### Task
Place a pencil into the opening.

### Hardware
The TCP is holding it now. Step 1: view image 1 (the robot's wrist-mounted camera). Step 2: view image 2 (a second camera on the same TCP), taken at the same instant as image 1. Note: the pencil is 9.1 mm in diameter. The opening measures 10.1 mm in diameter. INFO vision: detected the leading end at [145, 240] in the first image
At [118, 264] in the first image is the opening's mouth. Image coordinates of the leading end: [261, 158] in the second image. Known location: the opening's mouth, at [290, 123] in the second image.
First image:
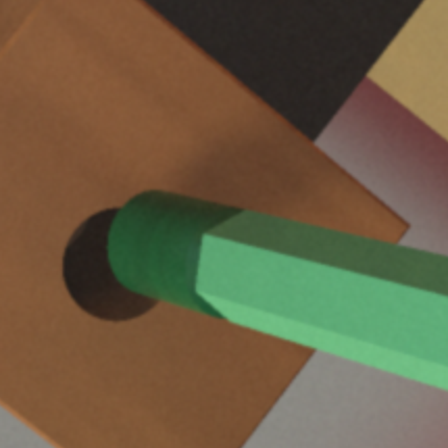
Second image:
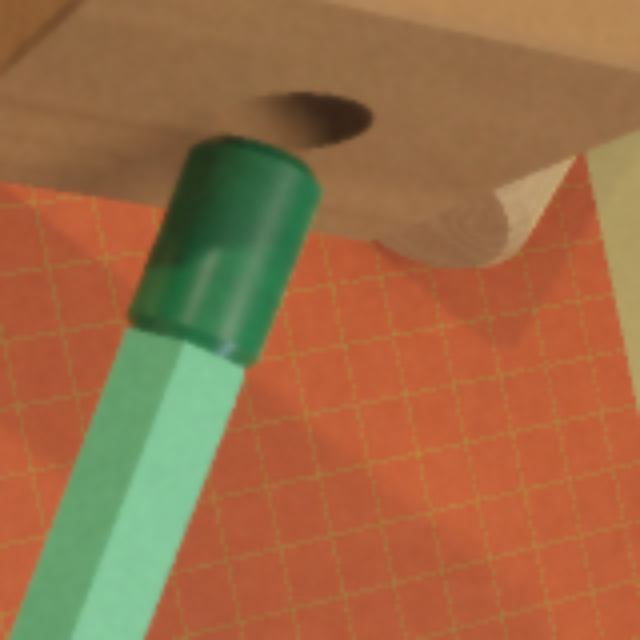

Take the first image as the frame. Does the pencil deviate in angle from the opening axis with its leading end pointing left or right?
Left
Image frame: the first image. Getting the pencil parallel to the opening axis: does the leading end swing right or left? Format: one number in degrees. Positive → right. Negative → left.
19
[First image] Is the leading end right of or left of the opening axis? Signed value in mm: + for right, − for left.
2.1
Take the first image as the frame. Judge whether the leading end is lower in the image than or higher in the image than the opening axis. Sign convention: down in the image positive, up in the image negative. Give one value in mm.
-2.3
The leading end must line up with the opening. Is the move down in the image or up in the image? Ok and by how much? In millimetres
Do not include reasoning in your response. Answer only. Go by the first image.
Down, 2.3 mm
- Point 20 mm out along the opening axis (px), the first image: [180, 311]
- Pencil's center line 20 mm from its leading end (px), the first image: [288, 279]
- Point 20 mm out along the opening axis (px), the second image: [282, 437]
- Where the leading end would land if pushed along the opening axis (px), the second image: [261, 138]
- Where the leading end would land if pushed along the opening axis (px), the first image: [141, 237]
